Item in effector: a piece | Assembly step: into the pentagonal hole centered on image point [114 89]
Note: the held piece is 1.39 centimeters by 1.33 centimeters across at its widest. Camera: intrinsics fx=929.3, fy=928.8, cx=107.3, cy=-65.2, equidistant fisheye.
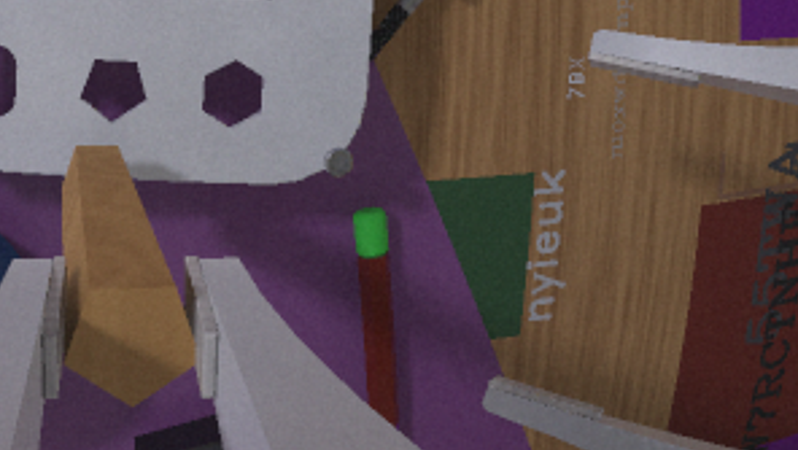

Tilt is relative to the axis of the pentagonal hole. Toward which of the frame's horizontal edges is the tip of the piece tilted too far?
Toward the bottom edge
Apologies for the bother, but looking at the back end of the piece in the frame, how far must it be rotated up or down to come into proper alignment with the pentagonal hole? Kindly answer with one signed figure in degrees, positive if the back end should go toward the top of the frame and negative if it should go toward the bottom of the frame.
-3°
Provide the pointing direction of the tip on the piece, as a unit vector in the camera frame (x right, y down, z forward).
[-0.05, 0.08, 1.00]
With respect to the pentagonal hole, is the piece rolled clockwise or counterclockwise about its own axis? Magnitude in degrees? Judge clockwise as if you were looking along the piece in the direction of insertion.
counterclockwise, 3°
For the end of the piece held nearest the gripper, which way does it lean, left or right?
right
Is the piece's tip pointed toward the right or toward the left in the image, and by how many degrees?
Toward the left, 3°
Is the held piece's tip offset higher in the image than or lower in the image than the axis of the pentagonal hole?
lower
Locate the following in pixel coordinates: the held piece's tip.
(96, 174)
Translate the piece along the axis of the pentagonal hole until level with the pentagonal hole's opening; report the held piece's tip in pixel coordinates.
(97, 164)
